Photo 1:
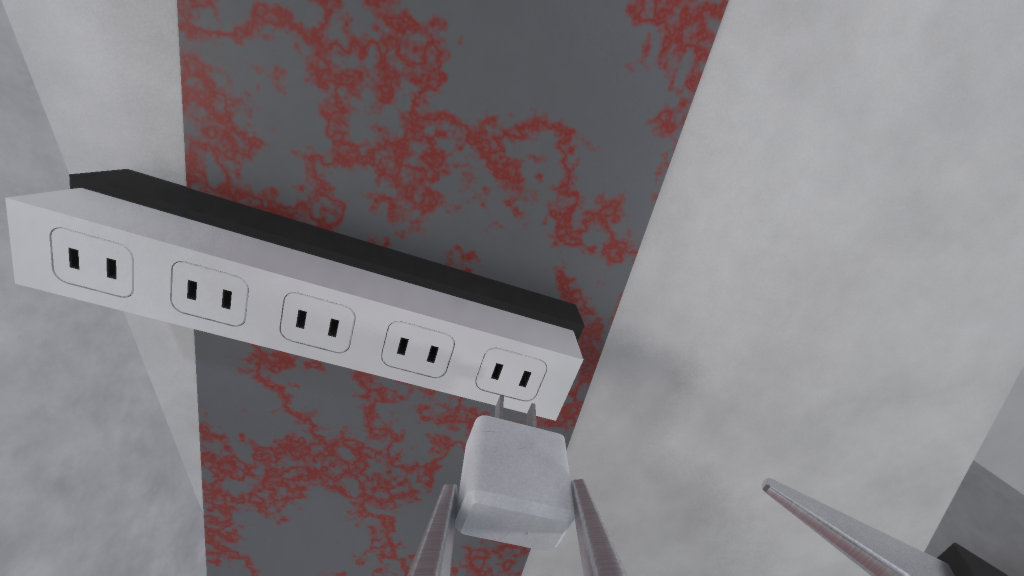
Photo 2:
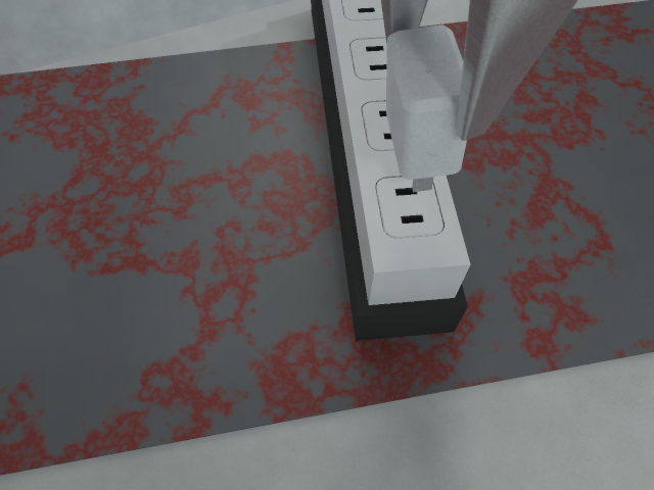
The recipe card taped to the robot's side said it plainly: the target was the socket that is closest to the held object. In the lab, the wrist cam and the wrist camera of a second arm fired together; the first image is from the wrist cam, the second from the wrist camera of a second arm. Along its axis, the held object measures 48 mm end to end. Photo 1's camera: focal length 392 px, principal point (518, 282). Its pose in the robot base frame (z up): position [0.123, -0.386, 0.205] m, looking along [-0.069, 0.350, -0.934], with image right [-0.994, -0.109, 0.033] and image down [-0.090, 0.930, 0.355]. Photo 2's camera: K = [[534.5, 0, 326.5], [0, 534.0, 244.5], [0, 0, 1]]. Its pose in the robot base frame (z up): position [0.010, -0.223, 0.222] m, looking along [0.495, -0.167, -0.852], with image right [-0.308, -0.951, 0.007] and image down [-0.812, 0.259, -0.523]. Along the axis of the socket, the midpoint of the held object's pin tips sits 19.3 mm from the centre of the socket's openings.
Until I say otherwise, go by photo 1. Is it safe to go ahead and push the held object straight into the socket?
Not yet. Swing the held object's back end 4.8° toward the camera, pivoting on its tip. Shift the held object 1.3 mm left. Then push it straight in.
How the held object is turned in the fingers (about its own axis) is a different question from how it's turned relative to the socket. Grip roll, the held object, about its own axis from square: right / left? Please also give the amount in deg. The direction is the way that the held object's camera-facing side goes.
19.3° right
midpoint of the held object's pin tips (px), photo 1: (515, 404)
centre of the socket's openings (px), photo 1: (511, 375)
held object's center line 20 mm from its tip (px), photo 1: (514, 446)
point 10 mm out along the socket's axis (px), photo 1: (511, 389)
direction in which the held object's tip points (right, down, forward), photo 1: [0.00, -0.43, 0.90]
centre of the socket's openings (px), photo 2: (409, 205)
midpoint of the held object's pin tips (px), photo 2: (418, 175)
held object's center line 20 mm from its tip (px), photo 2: (422, 134)
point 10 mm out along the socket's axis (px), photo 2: (413, 188)
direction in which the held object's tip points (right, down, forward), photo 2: [0.08, 0.52, 0.85]
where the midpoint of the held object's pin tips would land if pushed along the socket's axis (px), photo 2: (410, 208)
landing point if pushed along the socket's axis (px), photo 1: (514, 375)
